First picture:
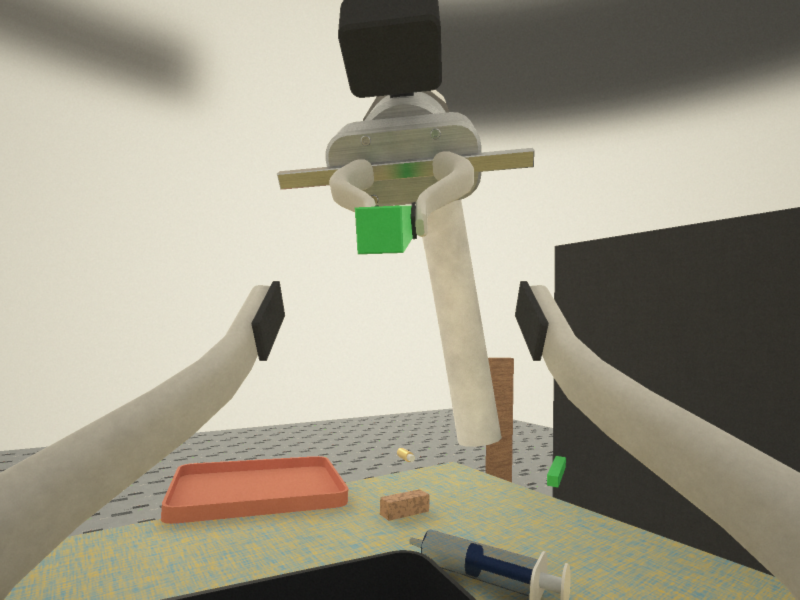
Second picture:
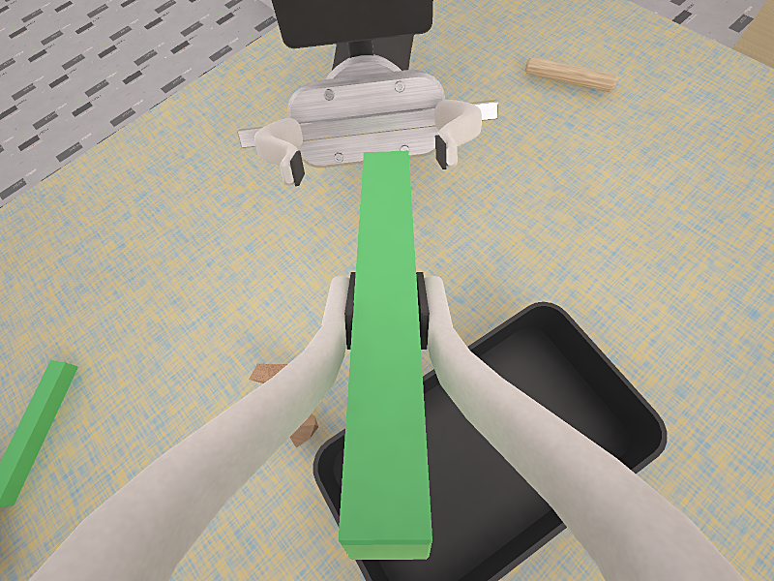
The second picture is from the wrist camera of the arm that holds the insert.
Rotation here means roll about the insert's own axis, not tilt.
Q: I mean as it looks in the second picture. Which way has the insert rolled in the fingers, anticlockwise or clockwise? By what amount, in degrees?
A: Anticlockwise, 2°
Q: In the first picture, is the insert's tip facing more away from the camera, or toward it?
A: Toward
